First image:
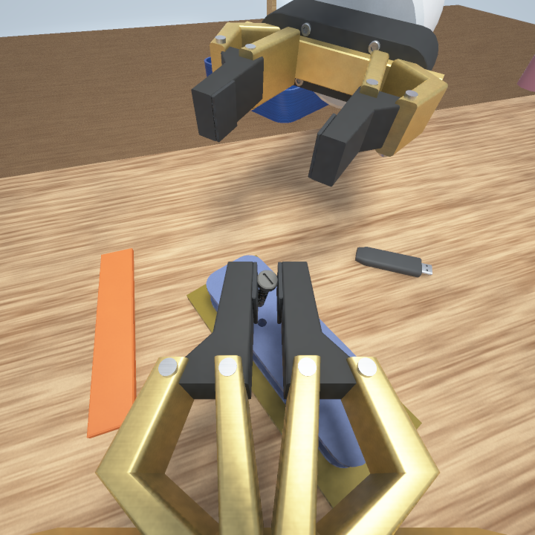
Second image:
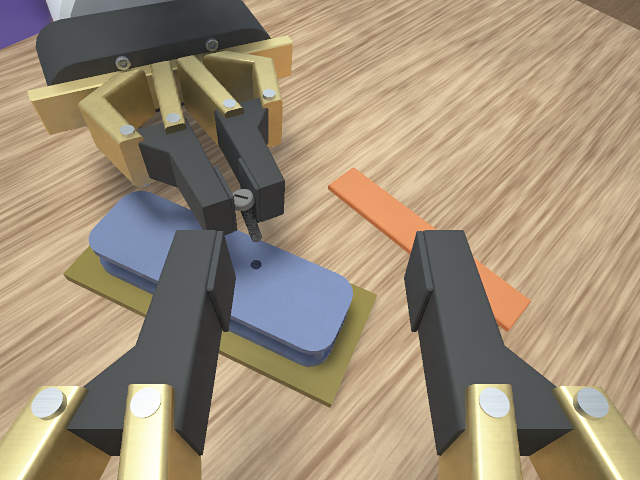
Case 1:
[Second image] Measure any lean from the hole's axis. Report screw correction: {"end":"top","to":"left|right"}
{"end":"top","to":"right"}

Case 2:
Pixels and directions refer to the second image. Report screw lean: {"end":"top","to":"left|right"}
{"end":"top","to":"left"}

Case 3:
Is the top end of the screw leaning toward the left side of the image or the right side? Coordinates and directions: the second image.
Left side

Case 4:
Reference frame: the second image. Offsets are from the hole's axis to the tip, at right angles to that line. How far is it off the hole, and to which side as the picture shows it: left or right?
1 mm to the right

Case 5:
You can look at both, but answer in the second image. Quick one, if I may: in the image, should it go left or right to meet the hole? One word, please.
left

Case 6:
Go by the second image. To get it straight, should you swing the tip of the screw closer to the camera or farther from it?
farther
